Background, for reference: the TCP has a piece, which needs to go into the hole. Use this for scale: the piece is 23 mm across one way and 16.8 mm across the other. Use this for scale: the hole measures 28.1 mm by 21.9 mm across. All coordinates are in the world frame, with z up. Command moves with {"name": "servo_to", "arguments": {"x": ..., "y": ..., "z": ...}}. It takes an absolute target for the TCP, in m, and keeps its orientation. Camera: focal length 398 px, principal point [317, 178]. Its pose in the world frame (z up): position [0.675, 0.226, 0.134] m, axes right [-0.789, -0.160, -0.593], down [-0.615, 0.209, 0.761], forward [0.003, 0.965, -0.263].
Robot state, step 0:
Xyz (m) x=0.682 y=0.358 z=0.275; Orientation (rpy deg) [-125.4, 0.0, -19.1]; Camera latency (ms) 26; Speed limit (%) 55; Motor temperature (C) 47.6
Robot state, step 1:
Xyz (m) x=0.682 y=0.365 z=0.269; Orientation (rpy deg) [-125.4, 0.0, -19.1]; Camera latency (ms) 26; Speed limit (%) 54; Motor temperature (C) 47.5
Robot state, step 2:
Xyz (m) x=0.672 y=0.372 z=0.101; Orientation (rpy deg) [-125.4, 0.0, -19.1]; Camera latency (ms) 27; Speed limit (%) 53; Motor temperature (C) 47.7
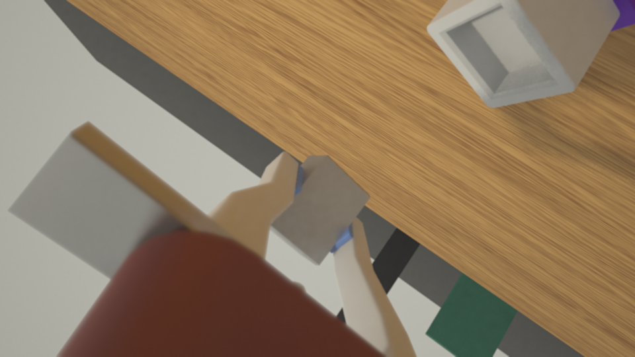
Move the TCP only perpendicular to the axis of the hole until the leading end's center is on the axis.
{"name": "servo_to", "arguments": {"x": 0.657, "y": 0.333, "z": 0.101}}
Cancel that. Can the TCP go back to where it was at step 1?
{"name": "servo_to", "arguments": {"x": 0.682, "y": 0.365, "z": 0.269}}
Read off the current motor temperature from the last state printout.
47.7 C
